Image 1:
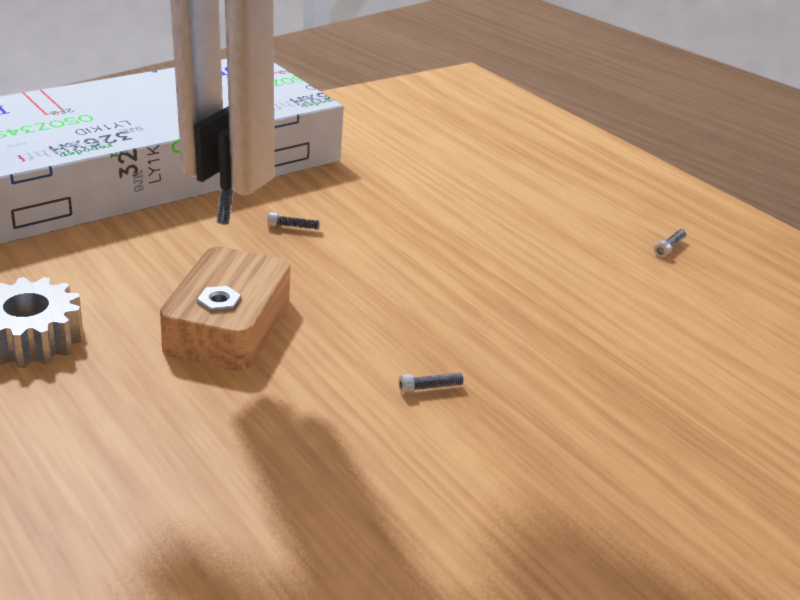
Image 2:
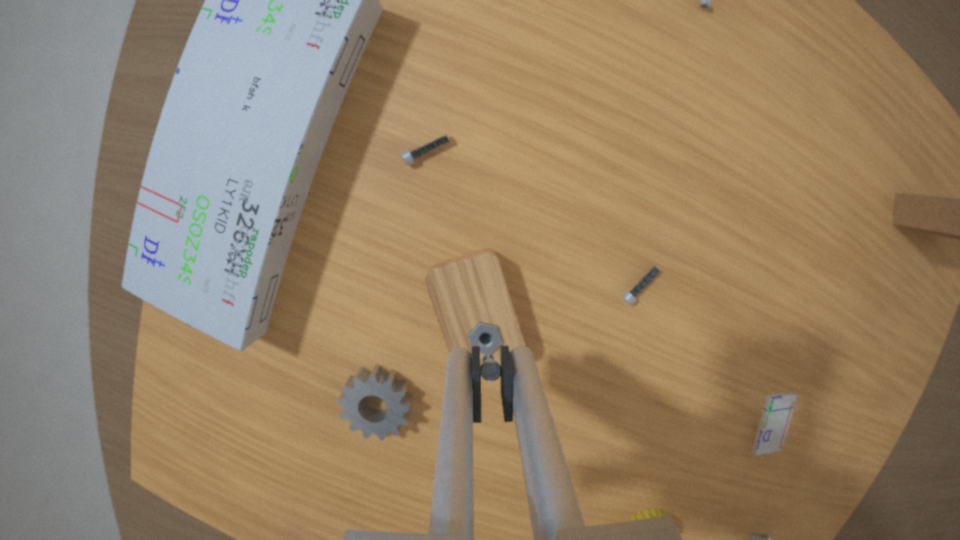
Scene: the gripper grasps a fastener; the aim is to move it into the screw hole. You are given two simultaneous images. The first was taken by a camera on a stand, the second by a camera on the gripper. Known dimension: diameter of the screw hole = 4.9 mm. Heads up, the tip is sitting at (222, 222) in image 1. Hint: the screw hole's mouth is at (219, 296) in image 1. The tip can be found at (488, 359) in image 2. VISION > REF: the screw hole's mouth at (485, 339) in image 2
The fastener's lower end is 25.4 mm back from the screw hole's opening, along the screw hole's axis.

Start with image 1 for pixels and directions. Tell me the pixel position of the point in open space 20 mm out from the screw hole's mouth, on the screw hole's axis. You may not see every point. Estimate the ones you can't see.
(218, 240)
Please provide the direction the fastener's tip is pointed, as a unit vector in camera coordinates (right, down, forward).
[-0.19, 0.91, 0.38]
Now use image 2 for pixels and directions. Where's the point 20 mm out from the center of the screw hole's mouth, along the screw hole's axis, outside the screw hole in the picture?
(487, 358)
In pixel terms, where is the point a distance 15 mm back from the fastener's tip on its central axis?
(490, 368)
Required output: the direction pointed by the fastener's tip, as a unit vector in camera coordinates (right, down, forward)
[-0.01, 0.04, 1.00]
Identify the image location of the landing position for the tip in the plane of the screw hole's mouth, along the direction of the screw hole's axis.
(485, 334)
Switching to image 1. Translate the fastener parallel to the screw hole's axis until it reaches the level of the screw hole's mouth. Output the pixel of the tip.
(223, 294)
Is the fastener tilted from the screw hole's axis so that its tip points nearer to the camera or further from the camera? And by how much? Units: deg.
nearer, 9°
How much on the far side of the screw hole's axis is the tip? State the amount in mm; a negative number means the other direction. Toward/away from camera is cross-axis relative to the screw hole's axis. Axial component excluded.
+1
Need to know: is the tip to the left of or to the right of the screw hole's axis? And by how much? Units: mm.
right, 1 mm
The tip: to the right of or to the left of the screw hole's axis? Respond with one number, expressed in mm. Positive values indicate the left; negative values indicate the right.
-1
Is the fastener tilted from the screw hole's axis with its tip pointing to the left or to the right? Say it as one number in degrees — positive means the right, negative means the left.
-8
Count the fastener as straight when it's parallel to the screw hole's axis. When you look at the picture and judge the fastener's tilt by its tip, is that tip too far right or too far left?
The tip is too far left.
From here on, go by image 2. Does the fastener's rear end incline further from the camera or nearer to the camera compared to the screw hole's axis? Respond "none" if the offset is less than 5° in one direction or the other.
nearer
